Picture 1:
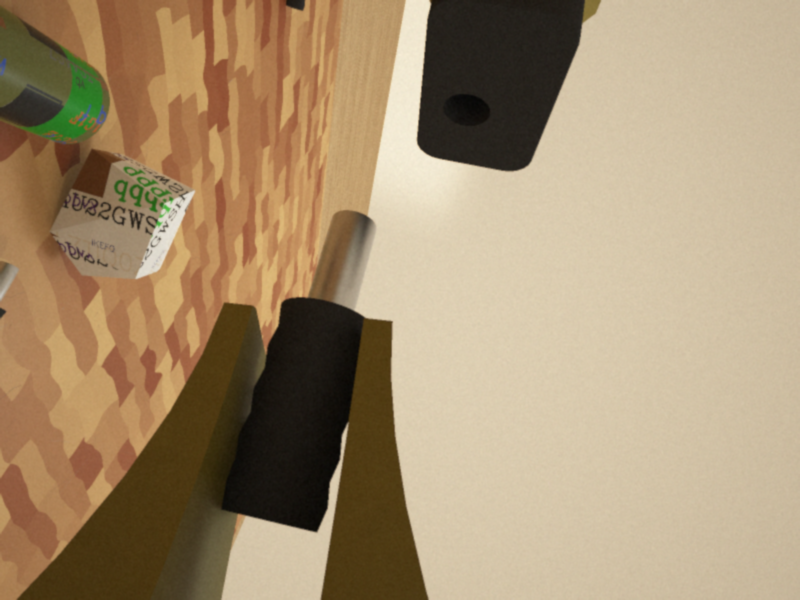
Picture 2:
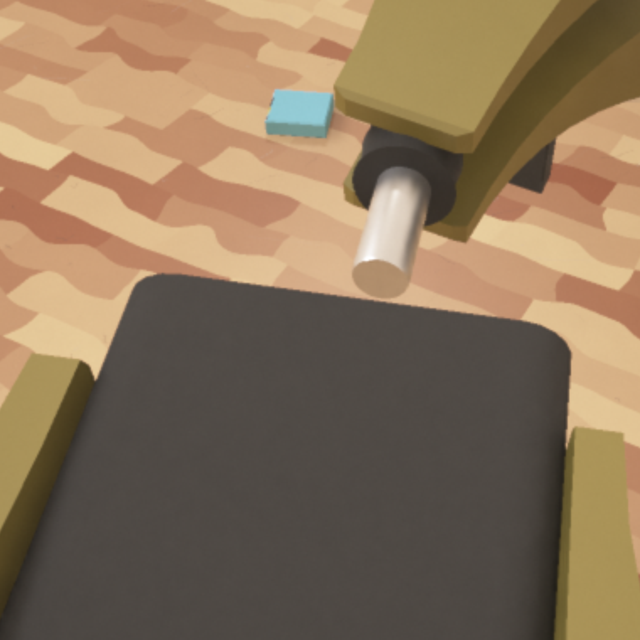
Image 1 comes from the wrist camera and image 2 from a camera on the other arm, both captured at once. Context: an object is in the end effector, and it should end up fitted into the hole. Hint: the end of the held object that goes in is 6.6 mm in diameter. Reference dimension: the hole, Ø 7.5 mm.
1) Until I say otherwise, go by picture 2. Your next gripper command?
Tilt the object's tail end 2 deg to the left, pivoting on its tip. Shift the object 3.5 mm to the left and 12.1 mm toward the viewer. Then slide it straight in.
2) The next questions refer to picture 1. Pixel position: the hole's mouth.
x=466, y=110
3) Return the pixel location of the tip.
x=354, y=222
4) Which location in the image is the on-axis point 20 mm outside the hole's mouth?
x=444, y=220
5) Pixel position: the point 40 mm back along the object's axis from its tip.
x=270, y=513
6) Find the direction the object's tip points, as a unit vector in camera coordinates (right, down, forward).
[0.22, -0.90, 0.39]
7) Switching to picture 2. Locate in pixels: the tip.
x=379, y=279
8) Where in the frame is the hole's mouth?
x=318, y=386
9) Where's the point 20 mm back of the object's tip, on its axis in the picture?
x=411, y=161
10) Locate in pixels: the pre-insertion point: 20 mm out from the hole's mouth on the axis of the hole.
x=357, y=222
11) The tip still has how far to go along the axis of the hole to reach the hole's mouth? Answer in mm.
24.0 mm
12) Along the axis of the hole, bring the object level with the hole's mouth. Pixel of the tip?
x=340, y=463
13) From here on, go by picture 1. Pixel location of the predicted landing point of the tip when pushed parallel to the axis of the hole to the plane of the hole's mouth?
x=389, y=89
